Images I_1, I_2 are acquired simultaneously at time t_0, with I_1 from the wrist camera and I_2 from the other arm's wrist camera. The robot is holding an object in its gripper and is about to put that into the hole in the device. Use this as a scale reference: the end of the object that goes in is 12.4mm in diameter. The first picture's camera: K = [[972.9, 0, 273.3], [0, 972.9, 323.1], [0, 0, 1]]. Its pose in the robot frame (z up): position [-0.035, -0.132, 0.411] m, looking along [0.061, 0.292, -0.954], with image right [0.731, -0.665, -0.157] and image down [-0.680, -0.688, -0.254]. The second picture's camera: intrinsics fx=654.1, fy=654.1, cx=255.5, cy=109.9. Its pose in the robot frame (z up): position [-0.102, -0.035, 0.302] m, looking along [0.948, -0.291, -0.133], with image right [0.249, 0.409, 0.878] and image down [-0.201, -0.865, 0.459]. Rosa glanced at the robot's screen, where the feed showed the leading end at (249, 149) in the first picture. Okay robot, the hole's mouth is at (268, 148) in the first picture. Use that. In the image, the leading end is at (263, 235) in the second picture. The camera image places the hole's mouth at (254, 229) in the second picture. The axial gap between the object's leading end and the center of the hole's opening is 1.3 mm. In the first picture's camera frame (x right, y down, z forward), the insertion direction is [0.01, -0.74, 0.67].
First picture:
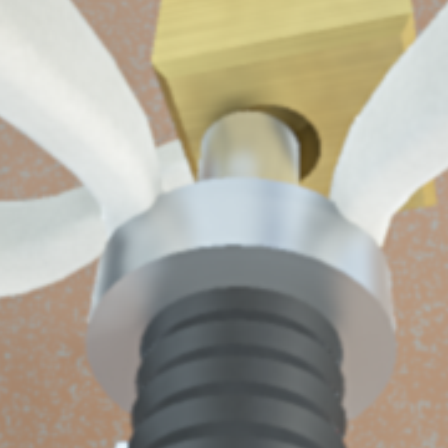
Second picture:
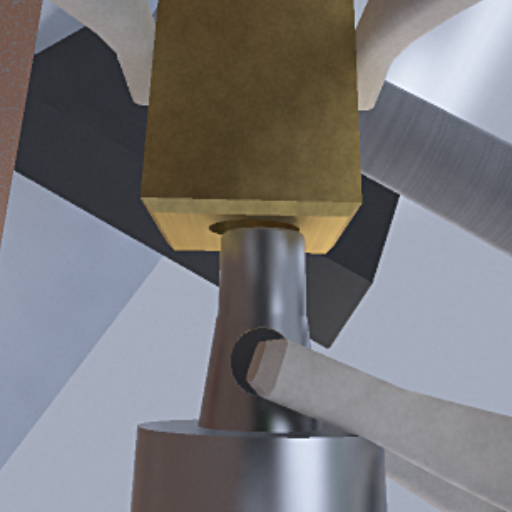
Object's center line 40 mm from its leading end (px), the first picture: (240, 397)
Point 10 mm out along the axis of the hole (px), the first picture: (267, 199)
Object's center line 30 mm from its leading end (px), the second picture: (259, 467)
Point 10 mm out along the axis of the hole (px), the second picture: (252, 298)
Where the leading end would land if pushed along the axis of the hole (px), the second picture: (263, 226)
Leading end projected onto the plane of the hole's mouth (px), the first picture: (249, 143)

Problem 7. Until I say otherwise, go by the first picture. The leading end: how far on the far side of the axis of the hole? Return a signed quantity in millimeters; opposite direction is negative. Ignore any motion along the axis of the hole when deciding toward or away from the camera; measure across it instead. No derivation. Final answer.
-1

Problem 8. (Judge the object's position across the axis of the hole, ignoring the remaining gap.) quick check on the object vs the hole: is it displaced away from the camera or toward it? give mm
toward the camera, 1 mm

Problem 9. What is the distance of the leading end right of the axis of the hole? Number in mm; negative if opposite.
-2

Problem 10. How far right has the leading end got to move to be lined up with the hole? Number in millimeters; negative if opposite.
+2

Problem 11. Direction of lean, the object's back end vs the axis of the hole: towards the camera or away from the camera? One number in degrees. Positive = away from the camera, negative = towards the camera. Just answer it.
0

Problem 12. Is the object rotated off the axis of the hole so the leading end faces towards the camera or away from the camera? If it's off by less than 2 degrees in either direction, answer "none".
none
